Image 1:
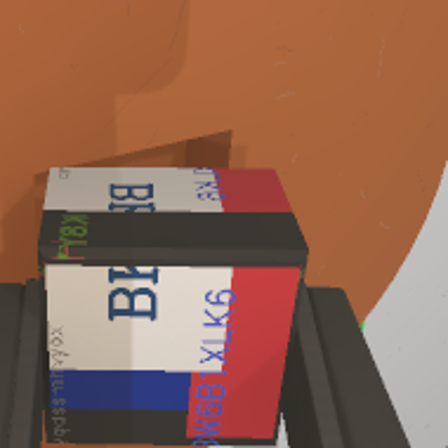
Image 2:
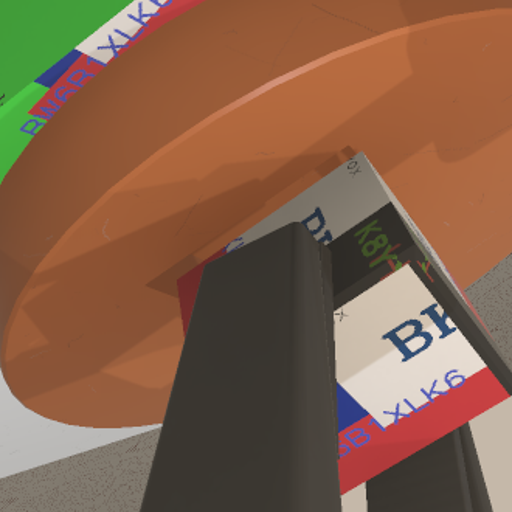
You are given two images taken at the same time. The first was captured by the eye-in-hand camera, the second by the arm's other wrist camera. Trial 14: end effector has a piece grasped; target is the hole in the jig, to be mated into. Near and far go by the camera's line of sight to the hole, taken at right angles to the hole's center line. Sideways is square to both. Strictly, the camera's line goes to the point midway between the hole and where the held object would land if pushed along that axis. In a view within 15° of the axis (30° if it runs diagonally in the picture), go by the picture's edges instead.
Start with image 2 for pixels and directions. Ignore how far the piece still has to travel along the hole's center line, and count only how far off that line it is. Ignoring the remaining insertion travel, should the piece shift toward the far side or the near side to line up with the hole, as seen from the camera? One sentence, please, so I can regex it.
It should shift toward the far side.
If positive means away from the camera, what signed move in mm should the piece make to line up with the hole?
+1.1 mm
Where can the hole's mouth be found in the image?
[291, 249]
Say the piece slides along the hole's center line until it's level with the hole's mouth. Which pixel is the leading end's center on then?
[302, 240]
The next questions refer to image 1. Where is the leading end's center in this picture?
[157, 259]
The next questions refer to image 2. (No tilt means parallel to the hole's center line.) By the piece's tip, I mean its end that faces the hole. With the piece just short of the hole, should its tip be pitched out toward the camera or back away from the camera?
Out toward the camera
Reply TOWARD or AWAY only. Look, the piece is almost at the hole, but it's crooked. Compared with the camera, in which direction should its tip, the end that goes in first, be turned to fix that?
TOWARD
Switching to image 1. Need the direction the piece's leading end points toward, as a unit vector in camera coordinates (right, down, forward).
[0.02, -0.50, 0.86]
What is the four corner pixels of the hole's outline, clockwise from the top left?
[33, 174], [232, 129], [214, 305], [41, 363]
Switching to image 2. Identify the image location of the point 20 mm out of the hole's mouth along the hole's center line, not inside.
[355, 368]
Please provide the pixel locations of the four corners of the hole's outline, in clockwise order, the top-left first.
[144, 285], [348, 144], [413, 220], [250, 325]
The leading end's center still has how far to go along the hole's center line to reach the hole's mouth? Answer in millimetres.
7.1 mm
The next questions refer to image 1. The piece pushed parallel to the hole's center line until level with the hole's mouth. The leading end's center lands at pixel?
[132, 236]
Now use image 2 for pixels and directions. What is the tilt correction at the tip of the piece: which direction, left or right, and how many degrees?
Left, 5°
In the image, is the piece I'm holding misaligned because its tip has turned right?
Yes
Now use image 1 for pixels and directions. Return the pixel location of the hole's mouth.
[135, 248]
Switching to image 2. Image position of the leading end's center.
[324, 280]
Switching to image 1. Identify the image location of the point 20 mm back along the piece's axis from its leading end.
[165, 347]
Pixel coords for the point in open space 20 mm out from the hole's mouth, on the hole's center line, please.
[212, 319]
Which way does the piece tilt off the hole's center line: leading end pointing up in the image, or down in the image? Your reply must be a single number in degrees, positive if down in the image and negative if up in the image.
-21
